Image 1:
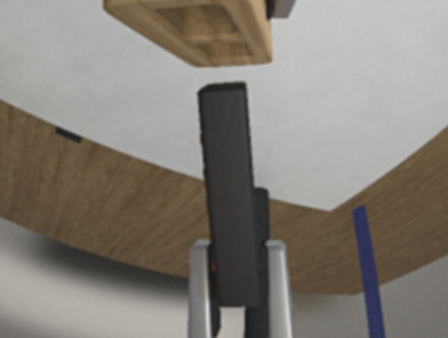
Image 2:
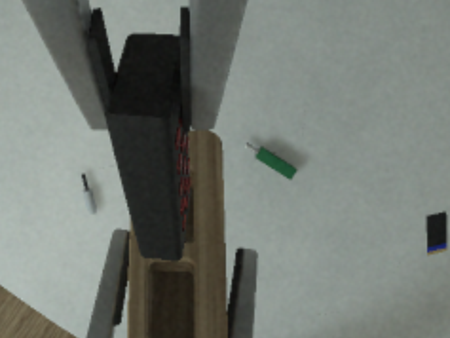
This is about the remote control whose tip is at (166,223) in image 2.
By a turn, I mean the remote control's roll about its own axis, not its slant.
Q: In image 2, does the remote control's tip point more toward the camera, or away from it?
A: away
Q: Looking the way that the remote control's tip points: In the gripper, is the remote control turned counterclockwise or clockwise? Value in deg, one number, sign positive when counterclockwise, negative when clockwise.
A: -6.4
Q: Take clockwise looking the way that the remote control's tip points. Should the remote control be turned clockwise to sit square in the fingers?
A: no
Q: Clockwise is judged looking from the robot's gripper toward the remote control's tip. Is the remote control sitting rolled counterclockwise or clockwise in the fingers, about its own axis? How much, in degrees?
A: 6.4 degrees clockwise
